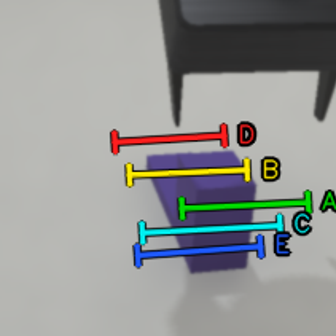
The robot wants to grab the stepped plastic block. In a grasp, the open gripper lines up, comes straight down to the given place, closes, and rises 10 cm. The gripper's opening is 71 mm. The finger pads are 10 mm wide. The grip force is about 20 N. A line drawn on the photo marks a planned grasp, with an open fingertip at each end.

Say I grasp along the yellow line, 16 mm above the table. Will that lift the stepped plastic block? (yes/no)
no
